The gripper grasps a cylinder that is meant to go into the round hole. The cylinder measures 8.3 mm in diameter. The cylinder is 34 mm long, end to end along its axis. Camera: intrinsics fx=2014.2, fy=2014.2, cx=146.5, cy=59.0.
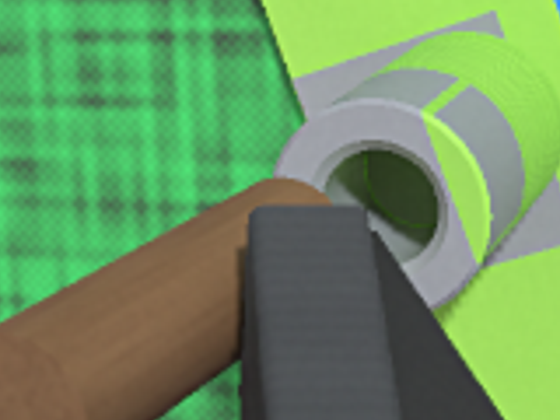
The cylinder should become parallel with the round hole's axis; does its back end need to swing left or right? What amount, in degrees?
right, 4 deg
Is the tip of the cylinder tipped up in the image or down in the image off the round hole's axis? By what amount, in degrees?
down, 1 deg
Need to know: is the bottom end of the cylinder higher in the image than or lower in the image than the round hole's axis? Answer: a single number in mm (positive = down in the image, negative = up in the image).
-3.5
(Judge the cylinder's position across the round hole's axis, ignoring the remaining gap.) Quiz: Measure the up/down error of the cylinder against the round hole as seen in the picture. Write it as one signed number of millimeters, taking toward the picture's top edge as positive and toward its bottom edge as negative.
+3.5 mm
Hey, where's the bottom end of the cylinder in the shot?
[286, 242]
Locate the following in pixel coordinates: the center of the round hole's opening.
[376, 211]
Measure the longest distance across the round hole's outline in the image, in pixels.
123 px
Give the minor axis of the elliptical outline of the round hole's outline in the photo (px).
112 px
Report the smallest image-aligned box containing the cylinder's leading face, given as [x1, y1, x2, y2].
[225, 177, 348, 306]
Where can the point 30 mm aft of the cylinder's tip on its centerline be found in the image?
[52, 391]
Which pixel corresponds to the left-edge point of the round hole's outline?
[318, 205]
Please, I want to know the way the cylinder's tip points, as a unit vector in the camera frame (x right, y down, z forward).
[0.44, -0.16, 0.88]
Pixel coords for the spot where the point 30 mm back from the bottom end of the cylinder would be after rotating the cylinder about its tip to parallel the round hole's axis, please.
[92, 405]
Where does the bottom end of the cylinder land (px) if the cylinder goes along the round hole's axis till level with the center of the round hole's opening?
[379, 164]
